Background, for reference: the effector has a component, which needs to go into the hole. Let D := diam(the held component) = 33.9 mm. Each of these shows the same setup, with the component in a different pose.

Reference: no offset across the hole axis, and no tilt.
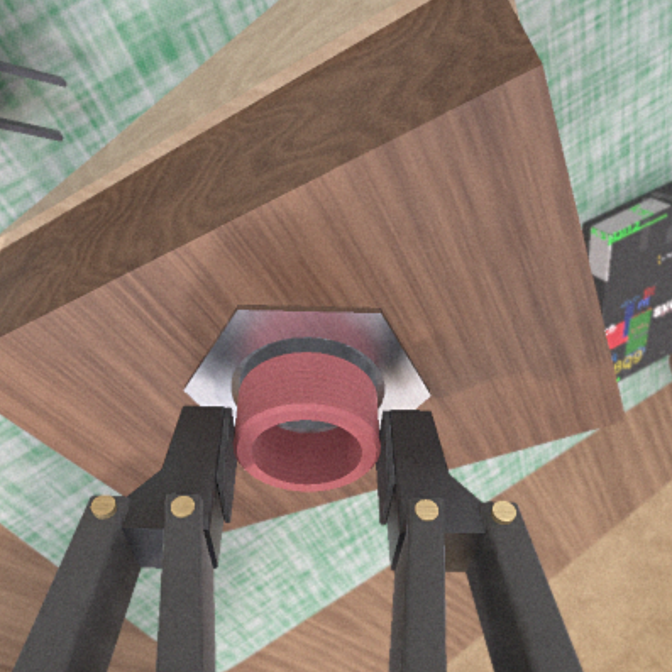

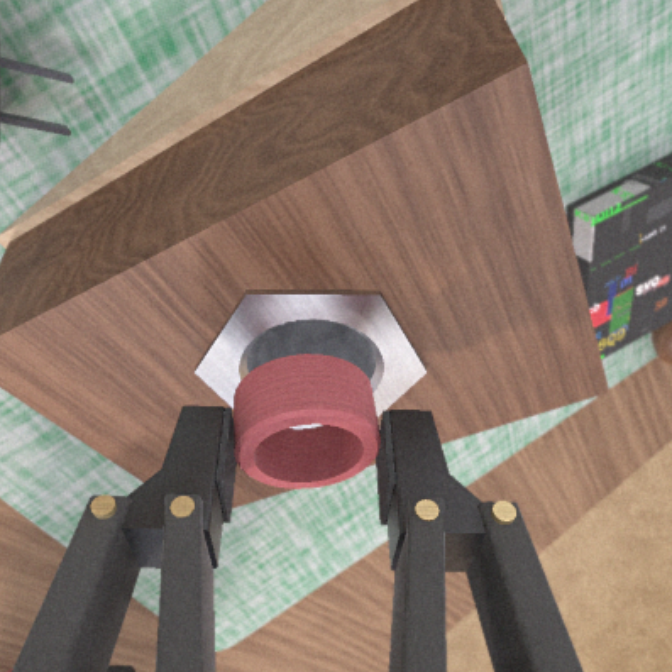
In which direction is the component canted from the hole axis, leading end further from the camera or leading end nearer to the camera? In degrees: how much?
3° nearer
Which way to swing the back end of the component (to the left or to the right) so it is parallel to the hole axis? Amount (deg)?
4° left
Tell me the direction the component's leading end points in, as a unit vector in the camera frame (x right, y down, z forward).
[-0.10, -0.82, 0.56]

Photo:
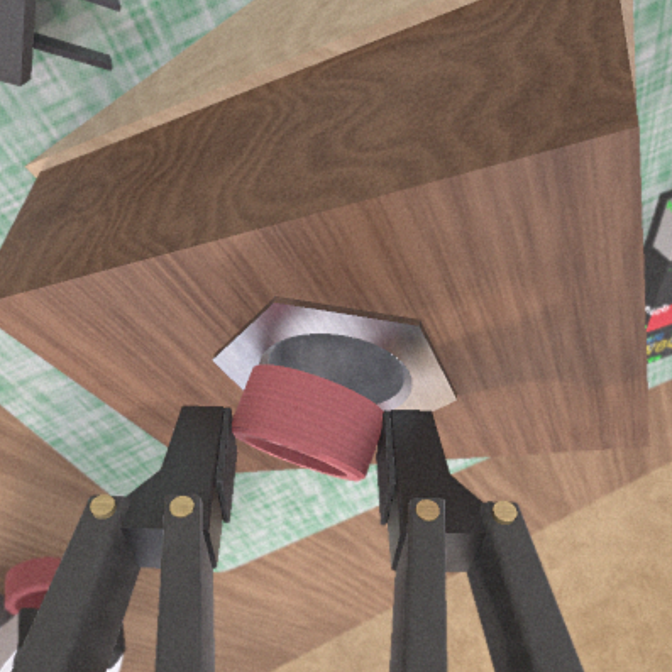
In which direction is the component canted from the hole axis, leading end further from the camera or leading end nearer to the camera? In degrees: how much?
17° nearer
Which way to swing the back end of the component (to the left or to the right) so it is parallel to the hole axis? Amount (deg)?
11° right
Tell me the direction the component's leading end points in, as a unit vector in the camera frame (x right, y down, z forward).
[0.34, -0.92, 0.18]

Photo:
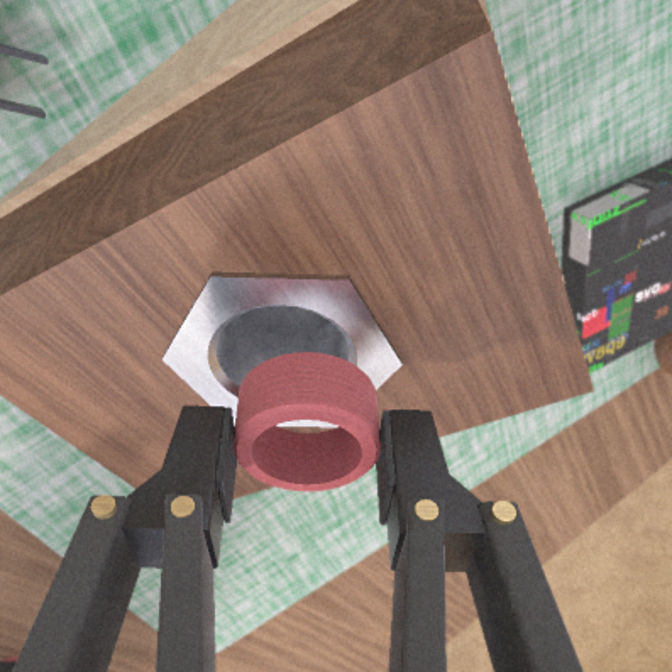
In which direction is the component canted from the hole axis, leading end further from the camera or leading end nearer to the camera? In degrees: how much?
0°
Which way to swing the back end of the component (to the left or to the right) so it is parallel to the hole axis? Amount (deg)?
0°
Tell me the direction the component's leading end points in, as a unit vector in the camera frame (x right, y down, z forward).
[0.00, -0.78, 0.62]

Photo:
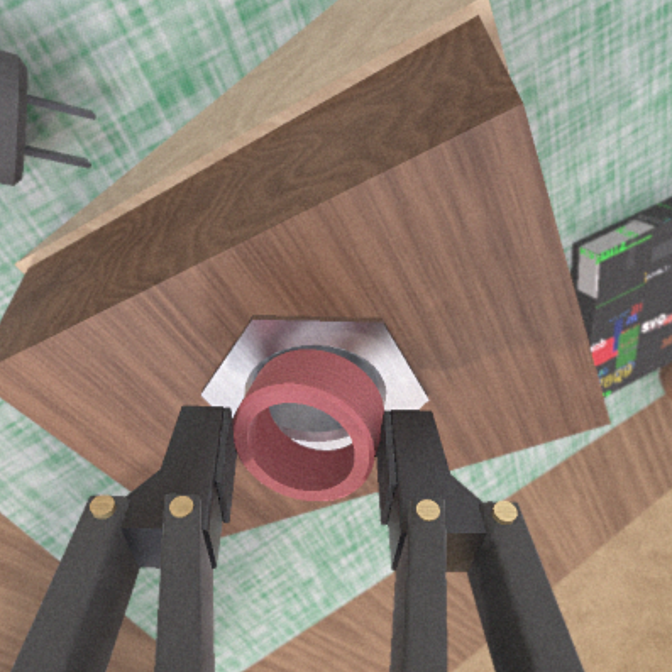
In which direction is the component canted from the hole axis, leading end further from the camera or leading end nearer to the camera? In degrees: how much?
13° further
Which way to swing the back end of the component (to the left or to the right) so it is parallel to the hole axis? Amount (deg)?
14° right
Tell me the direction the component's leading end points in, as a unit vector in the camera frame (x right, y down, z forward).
[0.23, -0.58, 0.78]

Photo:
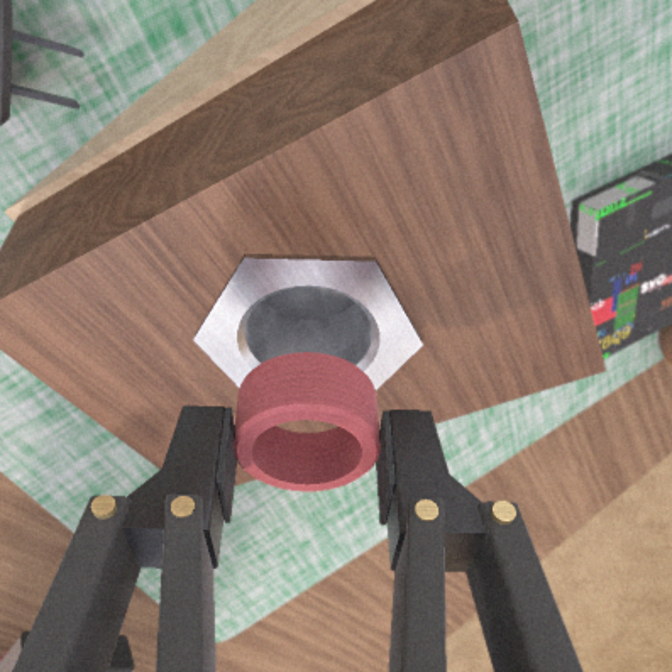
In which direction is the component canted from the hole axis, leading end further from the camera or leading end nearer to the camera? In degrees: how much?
0°
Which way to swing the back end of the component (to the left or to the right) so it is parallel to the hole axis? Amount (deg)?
0°
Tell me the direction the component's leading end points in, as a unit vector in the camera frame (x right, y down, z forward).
[-0.01, -0.78, 0.62]

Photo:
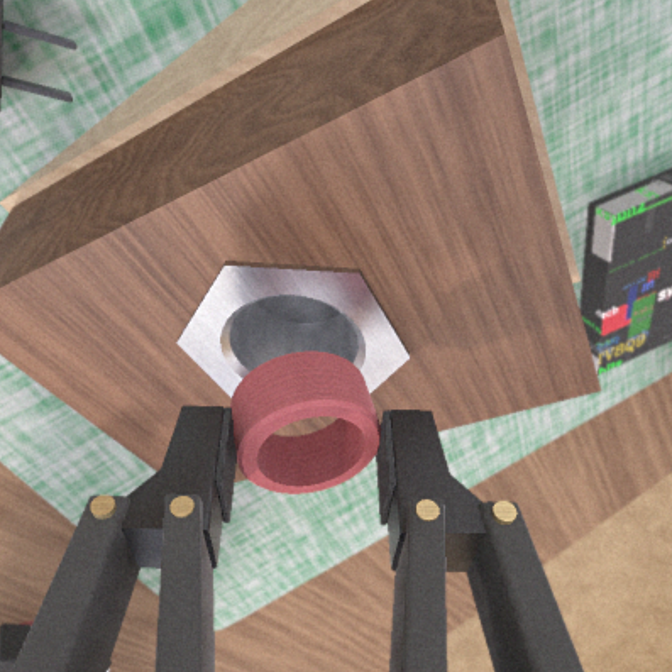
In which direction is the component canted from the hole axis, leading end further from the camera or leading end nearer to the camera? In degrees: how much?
5° further
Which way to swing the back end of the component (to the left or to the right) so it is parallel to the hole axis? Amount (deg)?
14° left
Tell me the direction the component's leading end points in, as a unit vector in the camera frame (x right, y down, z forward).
[-0.20, -0.75, 0.63]

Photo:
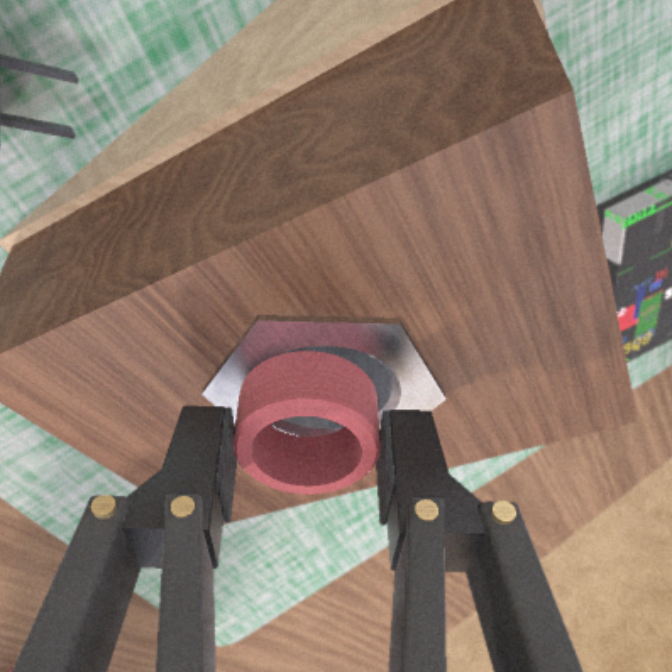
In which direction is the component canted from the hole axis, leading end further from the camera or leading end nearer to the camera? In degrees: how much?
7° further
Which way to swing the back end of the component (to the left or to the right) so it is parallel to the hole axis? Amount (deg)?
0°
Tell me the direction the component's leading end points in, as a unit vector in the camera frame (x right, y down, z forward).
[0.01, -0.74, 0.67]
